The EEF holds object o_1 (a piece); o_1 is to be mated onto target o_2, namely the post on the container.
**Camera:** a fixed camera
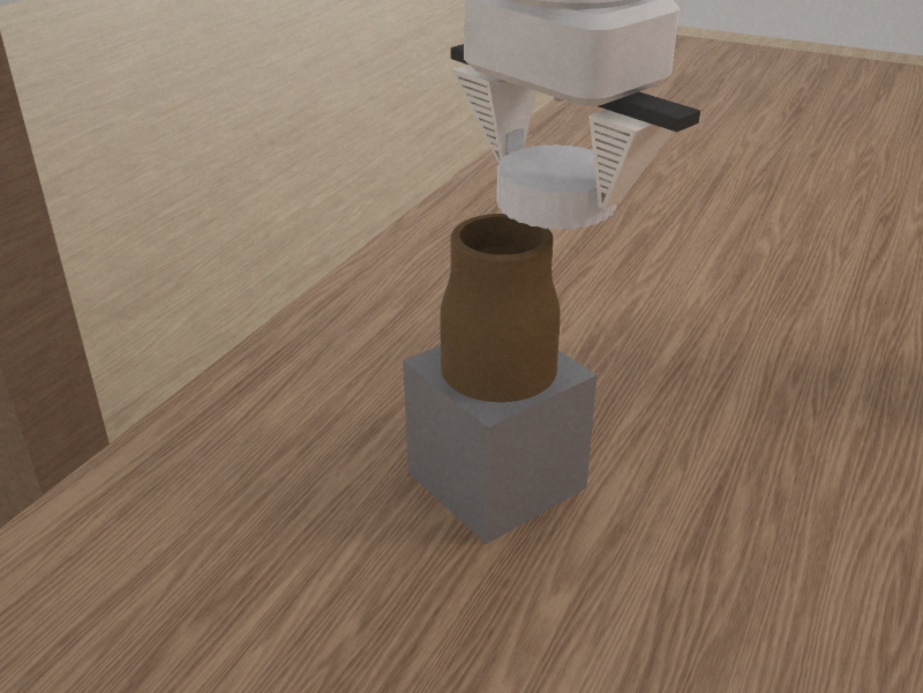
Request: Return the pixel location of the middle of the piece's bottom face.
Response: (556,202)
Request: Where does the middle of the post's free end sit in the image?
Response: (501,235)
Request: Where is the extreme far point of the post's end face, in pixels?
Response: (503,213)
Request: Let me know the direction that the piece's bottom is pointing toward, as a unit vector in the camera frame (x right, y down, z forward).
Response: [0.00, 0.84, 0.55]
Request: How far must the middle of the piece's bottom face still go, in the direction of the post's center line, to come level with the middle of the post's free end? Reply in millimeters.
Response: 16 mm
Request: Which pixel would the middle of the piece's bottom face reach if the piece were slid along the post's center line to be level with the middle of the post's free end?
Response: (554,232)
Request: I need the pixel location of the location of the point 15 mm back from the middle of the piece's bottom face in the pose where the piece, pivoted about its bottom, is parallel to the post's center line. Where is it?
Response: (558,173)
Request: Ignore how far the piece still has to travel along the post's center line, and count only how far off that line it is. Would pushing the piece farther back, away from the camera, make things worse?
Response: Yes
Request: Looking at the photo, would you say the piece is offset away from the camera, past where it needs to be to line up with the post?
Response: Yes
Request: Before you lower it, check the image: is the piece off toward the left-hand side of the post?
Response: No
